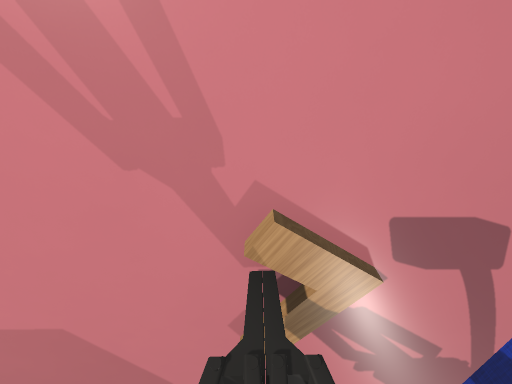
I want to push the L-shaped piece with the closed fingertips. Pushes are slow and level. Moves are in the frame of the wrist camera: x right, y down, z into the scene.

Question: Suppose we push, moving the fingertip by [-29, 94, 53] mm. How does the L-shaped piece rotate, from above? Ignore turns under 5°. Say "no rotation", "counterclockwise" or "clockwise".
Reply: no rotation

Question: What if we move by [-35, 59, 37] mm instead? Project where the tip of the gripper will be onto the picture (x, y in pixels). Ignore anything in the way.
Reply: [216, 332]
